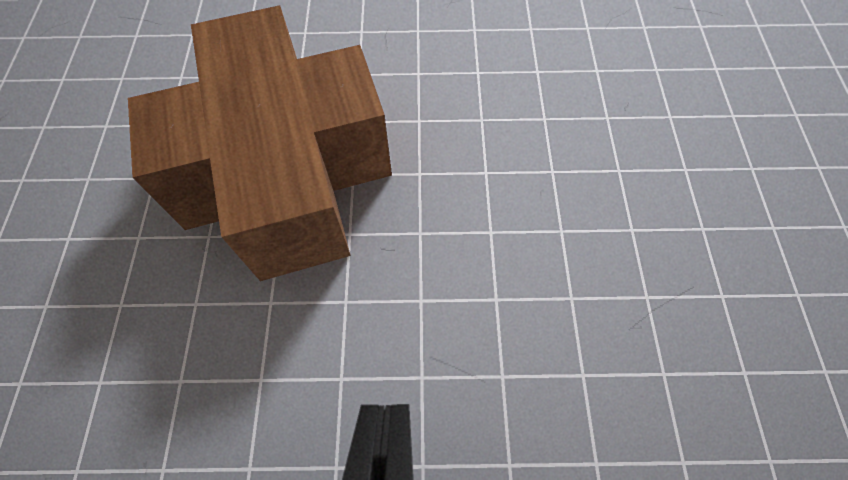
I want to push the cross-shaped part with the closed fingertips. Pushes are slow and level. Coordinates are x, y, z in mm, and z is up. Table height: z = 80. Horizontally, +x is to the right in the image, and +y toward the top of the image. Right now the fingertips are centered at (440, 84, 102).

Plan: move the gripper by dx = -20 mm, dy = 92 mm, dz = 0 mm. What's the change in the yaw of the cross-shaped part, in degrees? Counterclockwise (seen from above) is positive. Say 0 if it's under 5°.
28

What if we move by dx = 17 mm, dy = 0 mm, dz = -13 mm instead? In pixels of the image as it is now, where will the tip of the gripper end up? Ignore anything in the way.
(456, 432)

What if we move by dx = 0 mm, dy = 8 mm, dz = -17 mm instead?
(392, 401)
